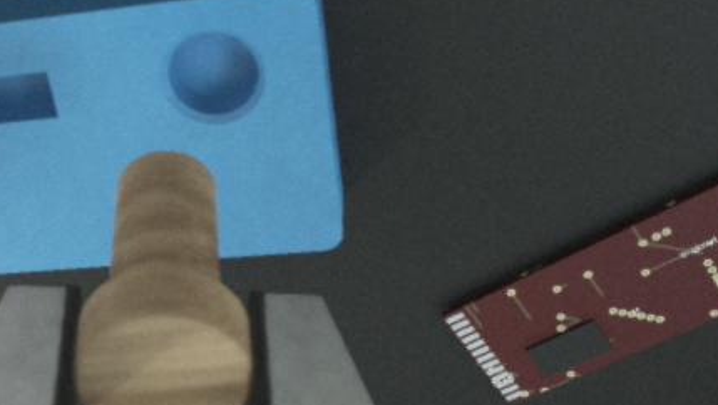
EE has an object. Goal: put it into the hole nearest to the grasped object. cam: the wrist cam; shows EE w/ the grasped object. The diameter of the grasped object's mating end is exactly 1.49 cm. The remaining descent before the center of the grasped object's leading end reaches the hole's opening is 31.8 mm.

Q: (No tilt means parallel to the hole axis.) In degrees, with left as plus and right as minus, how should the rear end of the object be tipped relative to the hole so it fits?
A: +8.6°

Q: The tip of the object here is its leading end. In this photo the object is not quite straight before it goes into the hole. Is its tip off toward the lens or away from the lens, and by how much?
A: Toward the lens, 4.4°

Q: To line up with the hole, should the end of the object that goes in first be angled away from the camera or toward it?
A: away

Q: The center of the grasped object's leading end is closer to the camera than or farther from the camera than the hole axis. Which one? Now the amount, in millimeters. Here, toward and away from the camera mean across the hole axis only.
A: farther, 5.1 mm

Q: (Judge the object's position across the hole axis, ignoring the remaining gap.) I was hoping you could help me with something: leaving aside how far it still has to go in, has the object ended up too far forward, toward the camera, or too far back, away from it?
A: back
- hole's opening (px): (212, 77)
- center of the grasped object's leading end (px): (166, 191)
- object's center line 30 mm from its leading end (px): (163, 333)
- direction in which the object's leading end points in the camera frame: [0.02, -0.61, 0.79]
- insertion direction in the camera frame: [0.15, -0.51, 0.84]
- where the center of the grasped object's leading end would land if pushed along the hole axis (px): (191, 99)
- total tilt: 9.7°
